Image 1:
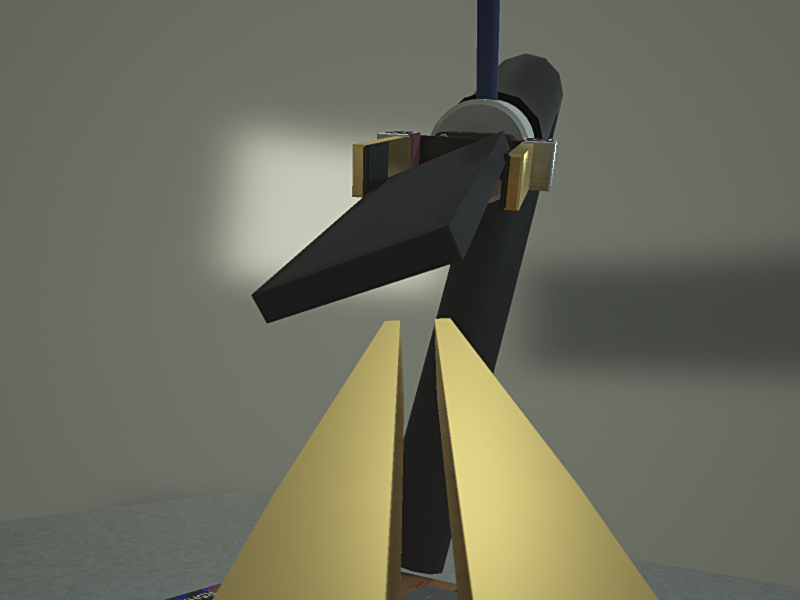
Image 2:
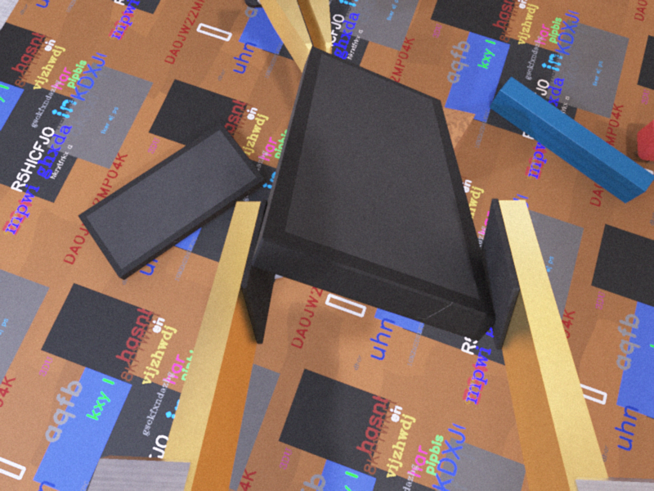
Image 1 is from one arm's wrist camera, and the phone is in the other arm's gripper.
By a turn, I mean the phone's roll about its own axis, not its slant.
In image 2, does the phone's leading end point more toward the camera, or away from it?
away
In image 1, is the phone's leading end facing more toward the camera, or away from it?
toward
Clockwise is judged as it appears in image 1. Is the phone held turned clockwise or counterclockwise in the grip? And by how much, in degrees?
counterclockwise, 24.9°
